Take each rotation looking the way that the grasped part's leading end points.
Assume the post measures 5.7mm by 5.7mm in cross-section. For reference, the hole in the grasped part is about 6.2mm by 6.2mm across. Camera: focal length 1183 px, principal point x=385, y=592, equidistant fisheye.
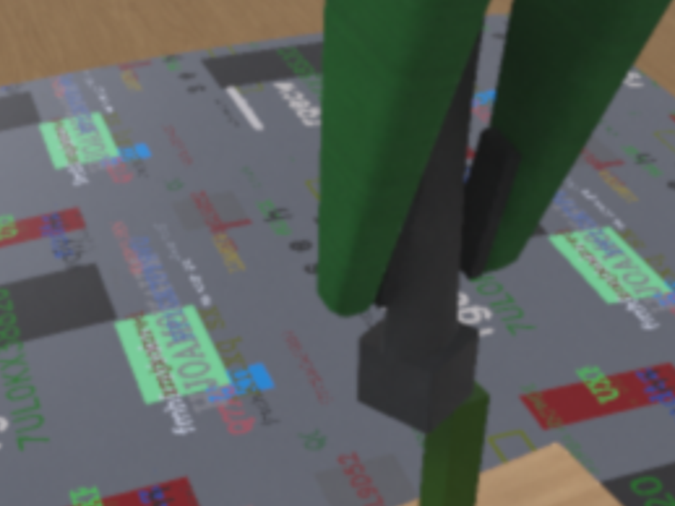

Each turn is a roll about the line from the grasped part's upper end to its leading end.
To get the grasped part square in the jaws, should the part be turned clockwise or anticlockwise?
clockwise
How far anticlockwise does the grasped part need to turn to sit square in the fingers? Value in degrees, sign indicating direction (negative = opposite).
-23.2
